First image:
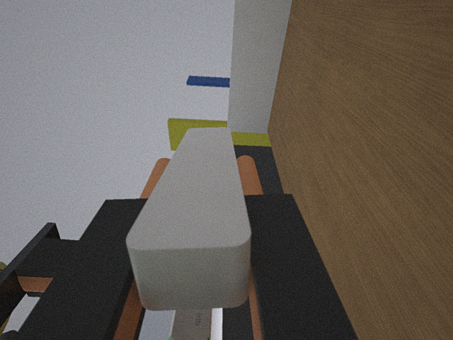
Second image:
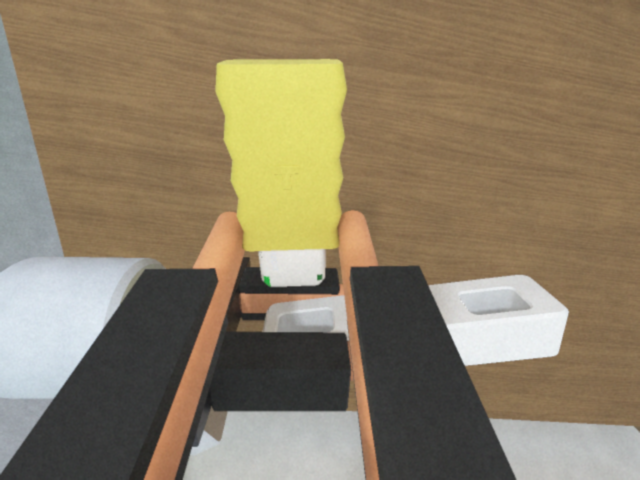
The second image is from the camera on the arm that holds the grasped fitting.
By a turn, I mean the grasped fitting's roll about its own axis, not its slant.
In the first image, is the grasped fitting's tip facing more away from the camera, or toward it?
Toward

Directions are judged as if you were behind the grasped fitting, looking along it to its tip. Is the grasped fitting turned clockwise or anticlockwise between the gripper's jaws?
Anticlockwise
